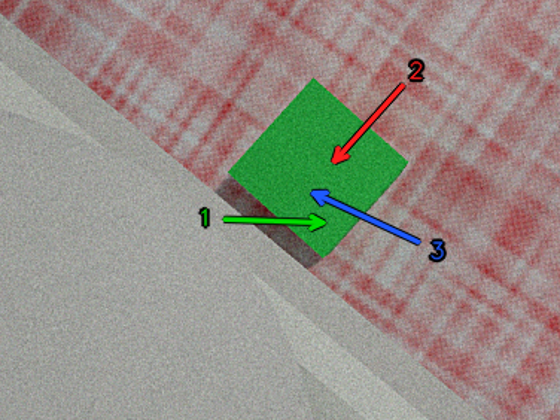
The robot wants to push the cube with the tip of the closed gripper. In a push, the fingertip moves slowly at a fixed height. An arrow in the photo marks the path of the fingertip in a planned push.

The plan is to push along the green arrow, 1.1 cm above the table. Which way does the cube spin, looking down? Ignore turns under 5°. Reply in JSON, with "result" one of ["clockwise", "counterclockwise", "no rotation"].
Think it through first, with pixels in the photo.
The push goes from (225, 219) to (323, 222).
In the photo, it goes mostly right.
The center of mass is at (322, 174).
The push's line passes below the center of mass.
Pushing right, below the center of mass, turns it counterclockwise.
Answer: {"result": "counterclockwise"}
